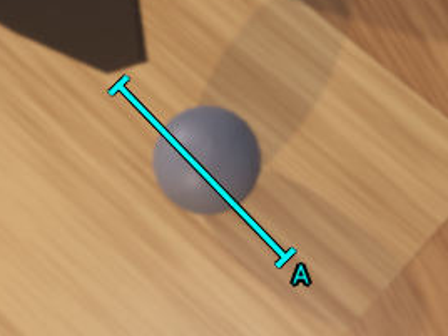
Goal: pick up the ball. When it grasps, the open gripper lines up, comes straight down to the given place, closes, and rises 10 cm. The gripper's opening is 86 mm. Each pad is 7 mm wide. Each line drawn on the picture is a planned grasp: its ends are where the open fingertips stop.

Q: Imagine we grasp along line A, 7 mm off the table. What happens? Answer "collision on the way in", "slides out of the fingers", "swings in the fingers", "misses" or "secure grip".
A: secure grip
